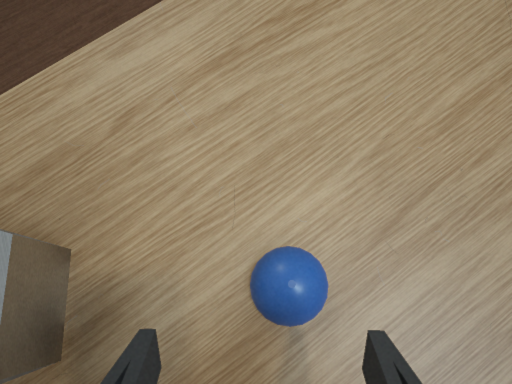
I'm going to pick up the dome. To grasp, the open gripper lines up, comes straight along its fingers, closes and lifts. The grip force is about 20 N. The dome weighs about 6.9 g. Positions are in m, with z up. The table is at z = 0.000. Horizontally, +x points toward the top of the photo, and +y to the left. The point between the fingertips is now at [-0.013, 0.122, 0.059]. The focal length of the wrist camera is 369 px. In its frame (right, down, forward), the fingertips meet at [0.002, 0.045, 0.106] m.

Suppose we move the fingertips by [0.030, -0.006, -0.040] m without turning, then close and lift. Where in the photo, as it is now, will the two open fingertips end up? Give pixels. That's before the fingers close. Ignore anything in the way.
[205, 257] and [348, 257]

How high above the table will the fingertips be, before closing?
0.019 m

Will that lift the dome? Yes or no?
No

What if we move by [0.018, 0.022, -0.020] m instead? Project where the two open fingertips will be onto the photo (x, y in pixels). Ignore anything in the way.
[116, 285] and [283, 286]
